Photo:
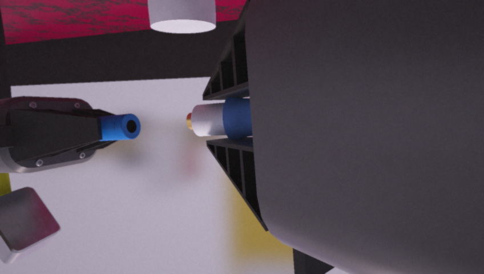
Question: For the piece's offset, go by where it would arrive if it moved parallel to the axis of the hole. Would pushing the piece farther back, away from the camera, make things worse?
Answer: No
